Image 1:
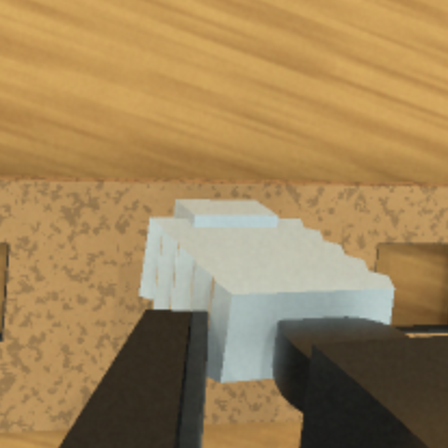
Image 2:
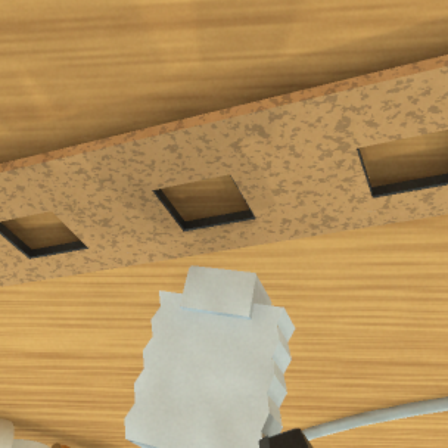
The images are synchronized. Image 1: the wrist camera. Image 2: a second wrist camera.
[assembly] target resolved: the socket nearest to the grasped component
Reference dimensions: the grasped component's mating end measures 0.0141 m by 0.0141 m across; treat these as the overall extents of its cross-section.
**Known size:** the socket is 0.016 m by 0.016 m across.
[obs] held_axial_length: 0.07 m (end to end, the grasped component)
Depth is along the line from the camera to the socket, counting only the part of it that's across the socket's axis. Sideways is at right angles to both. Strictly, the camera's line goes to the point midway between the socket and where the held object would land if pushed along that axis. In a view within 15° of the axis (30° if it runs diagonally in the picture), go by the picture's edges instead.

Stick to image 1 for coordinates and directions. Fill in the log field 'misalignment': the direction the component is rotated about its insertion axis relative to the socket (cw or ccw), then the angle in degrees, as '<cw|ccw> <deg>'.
cw 4

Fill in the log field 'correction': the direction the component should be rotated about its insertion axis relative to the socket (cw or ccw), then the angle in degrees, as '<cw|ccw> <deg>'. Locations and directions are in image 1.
ccw 4
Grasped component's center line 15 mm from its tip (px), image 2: [216, 357]
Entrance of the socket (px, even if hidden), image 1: [197, 290]
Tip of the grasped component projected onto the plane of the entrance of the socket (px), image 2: [231, 235]
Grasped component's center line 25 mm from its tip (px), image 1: [283, 308]
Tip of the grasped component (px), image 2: [231, 282]

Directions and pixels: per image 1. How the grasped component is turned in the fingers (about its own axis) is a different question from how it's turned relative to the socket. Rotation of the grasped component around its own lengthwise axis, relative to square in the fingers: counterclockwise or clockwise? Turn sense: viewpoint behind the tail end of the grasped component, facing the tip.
Clockwise
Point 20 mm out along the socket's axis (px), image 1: [219, 351]
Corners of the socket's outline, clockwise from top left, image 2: [154, 191], [229, 175], [254, 218], [184, 230]
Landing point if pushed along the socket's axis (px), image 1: [197, 216]
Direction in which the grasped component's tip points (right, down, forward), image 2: [0.25, -0.78, 0.57]
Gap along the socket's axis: 11 mm

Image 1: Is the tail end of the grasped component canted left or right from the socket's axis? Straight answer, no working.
Right

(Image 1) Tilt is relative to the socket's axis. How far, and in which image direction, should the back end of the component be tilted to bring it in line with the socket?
13° to the left

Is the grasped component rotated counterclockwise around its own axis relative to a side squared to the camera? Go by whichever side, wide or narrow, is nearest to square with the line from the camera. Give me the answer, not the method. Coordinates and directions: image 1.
Yes
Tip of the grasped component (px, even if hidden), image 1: [208, 242]

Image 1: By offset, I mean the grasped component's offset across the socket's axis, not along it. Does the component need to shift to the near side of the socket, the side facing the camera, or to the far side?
far
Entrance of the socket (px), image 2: [205, 205]
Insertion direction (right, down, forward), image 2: [0.05, -0.72, 0.69]
